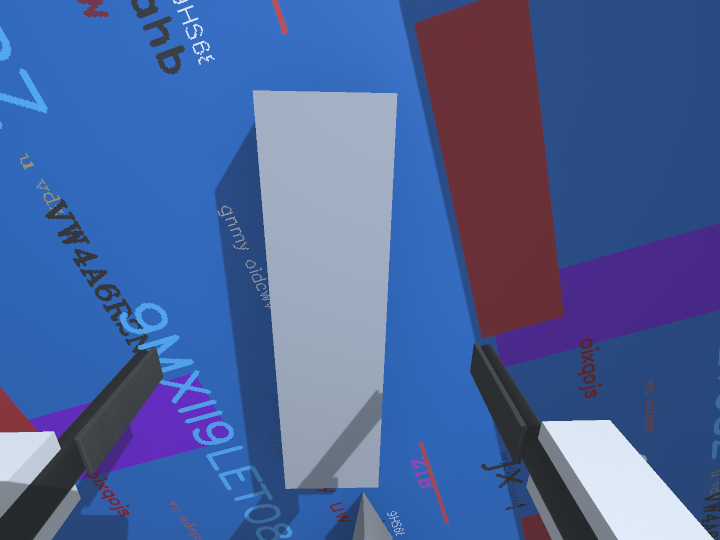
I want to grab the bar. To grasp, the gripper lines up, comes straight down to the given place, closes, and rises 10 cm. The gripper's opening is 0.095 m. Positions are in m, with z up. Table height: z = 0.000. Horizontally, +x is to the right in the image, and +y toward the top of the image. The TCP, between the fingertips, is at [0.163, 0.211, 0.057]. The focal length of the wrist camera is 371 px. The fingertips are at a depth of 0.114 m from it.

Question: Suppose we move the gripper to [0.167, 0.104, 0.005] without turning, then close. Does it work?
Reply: No

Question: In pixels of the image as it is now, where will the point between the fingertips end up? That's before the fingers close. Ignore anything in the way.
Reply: [341, 466]

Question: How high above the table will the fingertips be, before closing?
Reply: 0.005 m

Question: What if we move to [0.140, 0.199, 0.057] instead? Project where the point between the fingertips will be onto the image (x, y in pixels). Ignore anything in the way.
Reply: [247, 390]

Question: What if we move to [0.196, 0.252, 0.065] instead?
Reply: [440, 235]

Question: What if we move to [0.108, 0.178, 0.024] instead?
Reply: [194, 380]
